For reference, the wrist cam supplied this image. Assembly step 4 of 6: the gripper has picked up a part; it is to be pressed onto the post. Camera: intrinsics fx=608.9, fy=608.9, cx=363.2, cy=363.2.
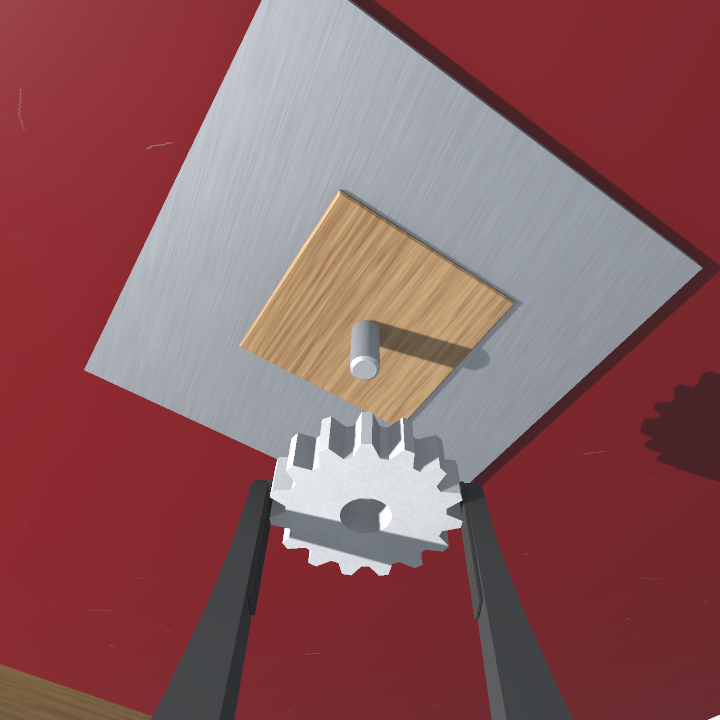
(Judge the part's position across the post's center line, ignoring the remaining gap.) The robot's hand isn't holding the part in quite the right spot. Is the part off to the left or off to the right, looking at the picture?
It's off to the right.
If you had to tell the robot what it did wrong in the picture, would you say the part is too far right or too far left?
I'd say it's too far right.
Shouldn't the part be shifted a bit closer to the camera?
Yes
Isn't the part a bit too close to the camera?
No
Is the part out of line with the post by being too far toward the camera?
No
